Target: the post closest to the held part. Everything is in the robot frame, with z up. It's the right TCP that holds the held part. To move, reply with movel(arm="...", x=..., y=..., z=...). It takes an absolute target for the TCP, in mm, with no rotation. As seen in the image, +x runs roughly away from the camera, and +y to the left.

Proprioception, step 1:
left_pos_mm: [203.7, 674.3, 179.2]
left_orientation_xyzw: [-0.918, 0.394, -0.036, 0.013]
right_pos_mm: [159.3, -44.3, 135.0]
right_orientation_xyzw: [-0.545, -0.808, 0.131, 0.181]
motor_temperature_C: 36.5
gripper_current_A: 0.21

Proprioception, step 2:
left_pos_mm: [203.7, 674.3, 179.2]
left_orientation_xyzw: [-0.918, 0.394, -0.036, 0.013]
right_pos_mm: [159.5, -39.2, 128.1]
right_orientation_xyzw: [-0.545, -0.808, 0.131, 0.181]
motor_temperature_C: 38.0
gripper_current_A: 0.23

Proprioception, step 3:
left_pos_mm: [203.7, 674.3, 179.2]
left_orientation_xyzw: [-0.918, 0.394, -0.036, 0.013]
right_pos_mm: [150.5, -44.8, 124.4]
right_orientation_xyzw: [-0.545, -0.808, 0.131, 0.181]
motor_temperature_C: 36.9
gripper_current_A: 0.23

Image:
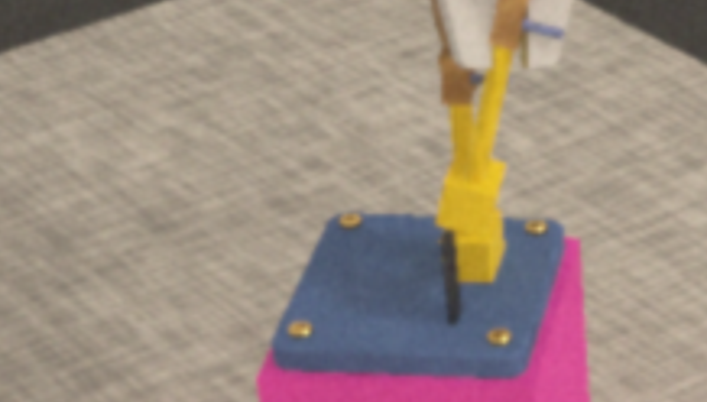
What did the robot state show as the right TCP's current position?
[150.5, -44.8, 124.4]
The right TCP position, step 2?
[159.5, -39.2, 128.1]
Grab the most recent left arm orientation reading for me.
[-0.918, 0.394, -0.036, 0.013]
